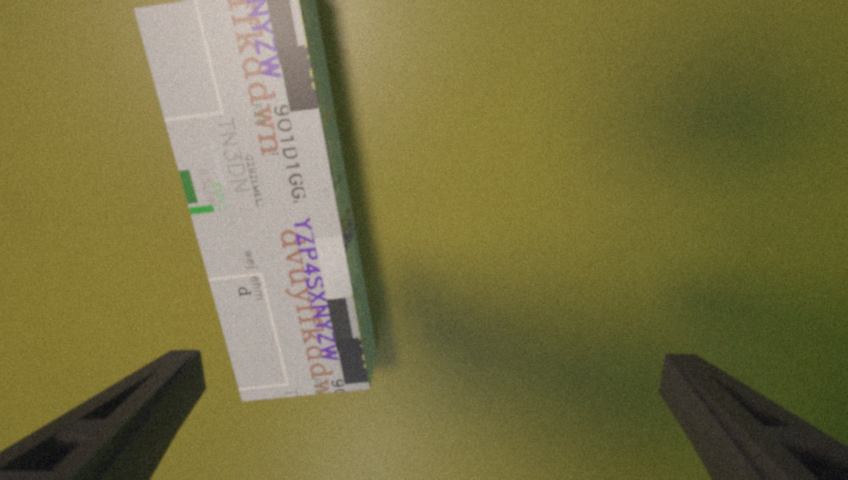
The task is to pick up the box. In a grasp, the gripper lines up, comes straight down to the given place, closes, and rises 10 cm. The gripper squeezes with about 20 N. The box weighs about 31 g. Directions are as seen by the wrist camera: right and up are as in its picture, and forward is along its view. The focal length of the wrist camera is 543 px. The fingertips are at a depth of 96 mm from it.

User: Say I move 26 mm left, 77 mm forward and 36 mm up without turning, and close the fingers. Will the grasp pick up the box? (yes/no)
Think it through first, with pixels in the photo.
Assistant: Open fingertips: [219, 200] and [473, 202]
Their height above the table: 10 mm
Way in: a finger hits the box at [202, 225].
Answer: no

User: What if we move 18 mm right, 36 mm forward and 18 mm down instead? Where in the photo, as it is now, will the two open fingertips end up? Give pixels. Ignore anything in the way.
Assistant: [336, 409] and [669, 413]

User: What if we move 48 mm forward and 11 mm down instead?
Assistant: [276, 366] and [582, 369]

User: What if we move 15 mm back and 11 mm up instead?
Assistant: [162, 322] and [707, 326]
